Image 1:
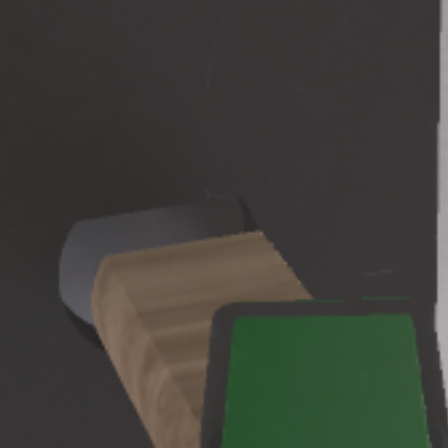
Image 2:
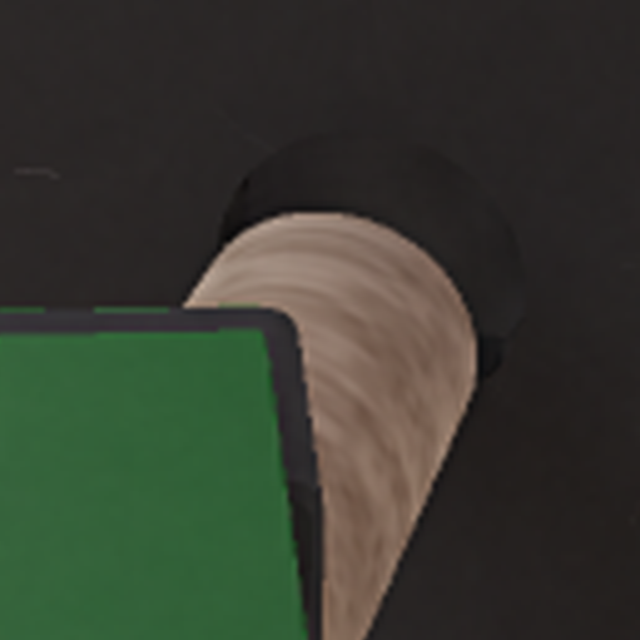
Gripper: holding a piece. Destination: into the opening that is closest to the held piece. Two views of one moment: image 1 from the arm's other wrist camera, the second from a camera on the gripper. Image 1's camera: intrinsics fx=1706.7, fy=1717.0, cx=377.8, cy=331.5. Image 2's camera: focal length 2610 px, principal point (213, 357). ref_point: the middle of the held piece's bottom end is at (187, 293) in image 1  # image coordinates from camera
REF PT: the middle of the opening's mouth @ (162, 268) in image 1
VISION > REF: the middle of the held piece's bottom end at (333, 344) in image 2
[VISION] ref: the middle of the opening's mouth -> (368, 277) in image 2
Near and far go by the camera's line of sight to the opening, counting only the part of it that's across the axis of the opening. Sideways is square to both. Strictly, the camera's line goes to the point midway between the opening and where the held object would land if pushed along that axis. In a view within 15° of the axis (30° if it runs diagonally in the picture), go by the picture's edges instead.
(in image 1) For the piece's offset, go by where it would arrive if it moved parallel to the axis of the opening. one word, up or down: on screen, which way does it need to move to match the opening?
down

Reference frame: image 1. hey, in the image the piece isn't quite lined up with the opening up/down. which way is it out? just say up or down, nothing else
up

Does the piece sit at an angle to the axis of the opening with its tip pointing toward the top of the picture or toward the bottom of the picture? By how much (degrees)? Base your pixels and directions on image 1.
0°

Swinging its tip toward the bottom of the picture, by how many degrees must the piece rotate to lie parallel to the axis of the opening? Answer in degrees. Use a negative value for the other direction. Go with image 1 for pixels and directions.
0

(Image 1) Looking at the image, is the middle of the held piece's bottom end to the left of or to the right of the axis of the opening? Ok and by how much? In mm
0.3 mm right
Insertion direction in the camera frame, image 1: [-0.36, -0.44, 0.82]
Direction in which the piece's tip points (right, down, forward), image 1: [-0.36, -0.44, 0.82]
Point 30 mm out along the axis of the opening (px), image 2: (212, 561)
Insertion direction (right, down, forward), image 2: [0.29, -0.46, 0.84]
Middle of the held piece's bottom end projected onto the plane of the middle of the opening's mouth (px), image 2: (363, 290)
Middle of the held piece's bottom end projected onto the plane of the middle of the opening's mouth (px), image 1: (165, 258)
